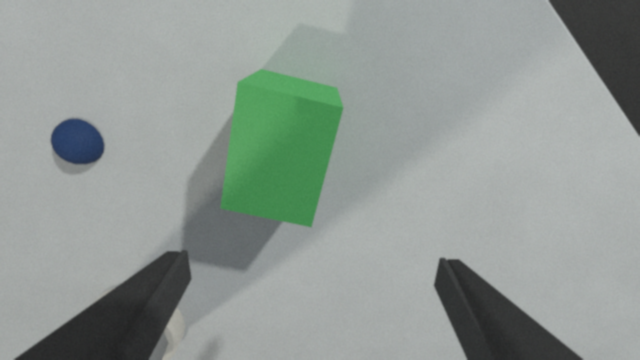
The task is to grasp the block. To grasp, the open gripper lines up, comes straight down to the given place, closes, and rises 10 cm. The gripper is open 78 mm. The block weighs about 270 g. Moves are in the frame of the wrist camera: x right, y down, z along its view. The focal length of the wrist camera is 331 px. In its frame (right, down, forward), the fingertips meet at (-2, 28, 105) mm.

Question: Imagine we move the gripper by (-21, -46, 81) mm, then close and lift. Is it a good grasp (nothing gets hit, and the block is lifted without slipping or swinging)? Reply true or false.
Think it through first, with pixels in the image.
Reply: Open fingertips: (208, 145) and (347, 149)
Their height above the table: 67 mm
Way in: clear.
The fingers overlap it by 5 mm from their tips.
Width at the pads: 58 mm
Once gripped, the pads press on it about 10° from head-on.
Weight: about 270 g
Center of mass: (284, 142), 6 mm horizontally from the middle of where it's gripped
The pads can hold that.
Answer: true
